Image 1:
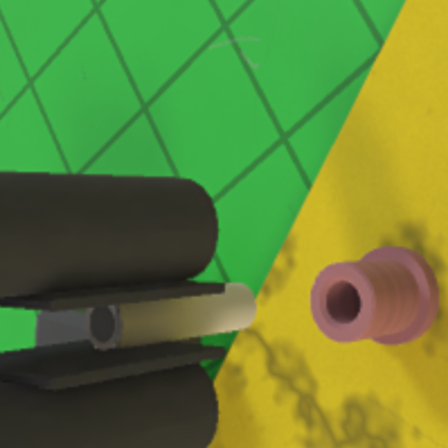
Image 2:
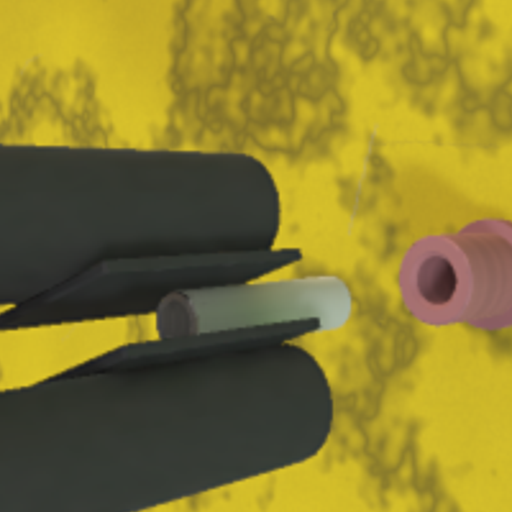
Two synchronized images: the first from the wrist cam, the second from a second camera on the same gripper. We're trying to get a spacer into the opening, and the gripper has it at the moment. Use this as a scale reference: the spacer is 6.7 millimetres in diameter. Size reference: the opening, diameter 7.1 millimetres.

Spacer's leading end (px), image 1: [238, 306]
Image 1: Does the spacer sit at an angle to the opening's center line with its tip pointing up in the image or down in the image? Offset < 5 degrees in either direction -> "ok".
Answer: ok
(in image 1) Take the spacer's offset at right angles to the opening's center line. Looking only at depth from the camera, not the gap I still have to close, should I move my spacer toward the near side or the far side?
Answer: Toward the near side.
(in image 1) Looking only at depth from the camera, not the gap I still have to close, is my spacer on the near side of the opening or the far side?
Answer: It's on the far side.
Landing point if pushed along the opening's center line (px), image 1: [335, 293]
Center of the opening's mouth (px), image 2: [433, 280]
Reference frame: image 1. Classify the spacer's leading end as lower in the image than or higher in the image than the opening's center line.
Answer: Higher
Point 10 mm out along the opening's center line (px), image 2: [390, 285]
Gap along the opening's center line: 23.8 mm
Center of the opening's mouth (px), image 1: [340, 302]
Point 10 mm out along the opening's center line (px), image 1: [303, 308]
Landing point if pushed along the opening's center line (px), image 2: [441, 288]
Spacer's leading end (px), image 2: [330, 302]
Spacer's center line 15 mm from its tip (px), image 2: [242, 313]
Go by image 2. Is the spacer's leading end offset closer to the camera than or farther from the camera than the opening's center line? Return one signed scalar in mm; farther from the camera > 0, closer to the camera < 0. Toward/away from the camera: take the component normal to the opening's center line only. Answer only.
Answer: -1.2
